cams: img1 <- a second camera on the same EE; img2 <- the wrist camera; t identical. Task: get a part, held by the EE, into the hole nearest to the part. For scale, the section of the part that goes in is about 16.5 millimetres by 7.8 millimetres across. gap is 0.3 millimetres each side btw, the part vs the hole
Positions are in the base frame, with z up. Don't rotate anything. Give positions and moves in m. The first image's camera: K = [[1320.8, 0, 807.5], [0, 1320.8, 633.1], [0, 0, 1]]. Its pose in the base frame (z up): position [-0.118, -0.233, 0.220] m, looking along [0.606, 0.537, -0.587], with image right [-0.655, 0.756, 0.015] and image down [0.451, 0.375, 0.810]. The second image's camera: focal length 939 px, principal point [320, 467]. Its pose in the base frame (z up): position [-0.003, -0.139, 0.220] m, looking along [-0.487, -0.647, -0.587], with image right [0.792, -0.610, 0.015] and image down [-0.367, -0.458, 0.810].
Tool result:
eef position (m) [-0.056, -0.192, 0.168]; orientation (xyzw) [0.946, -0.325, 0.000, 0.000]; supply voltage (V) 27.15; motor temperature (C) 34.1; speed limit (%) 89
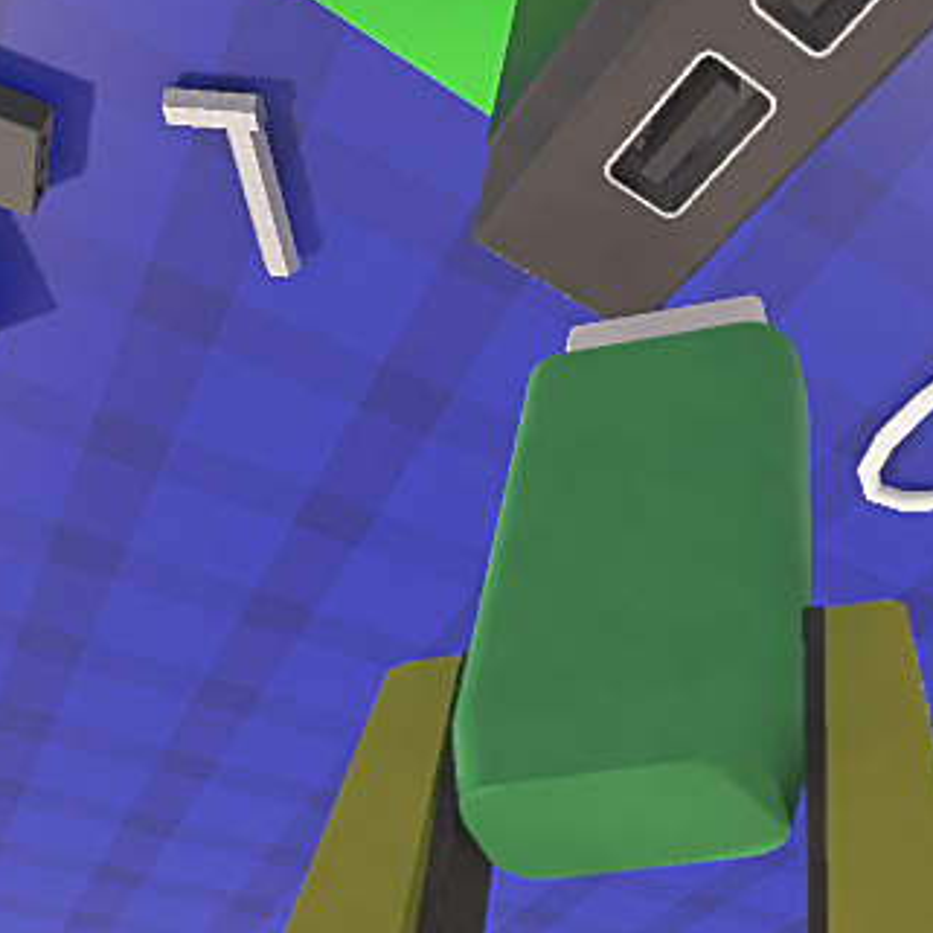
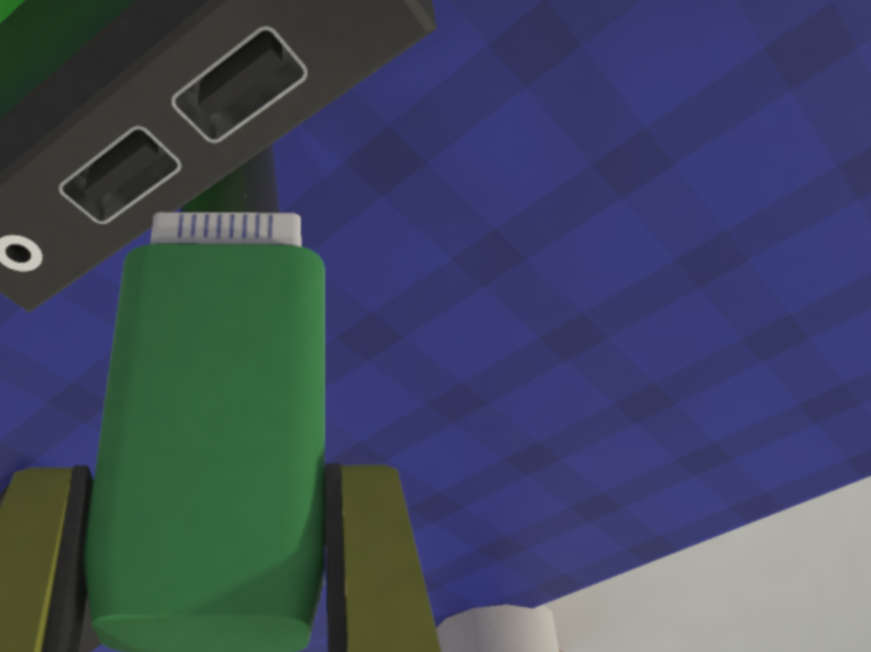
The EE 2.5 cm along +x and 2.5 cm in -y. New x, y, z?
[-0.031, -0.217, 0.168]

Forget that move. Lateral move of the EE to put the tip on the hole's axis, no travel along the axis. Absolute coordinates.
[-0.056, -0.192, 0.168]
